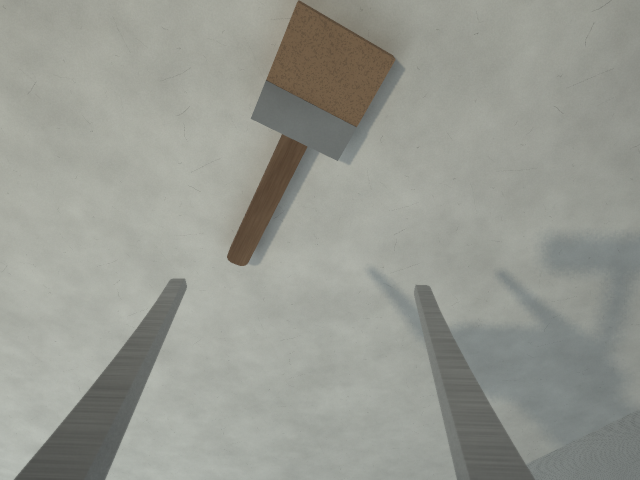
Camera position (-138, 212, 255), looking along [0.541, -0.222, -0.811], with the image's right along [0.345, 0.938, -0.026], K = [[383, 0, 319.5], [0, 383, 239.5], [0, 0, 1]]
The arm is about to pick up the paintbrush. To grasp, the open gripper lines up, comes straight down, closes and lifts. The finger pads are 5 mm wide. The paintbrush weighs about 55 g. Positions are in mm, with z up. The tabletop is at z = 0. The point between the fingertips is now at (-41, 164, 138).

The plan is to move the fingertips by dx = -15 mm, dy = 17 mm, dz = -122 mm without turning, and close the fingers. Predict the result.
The fingers miss it, and close on air.
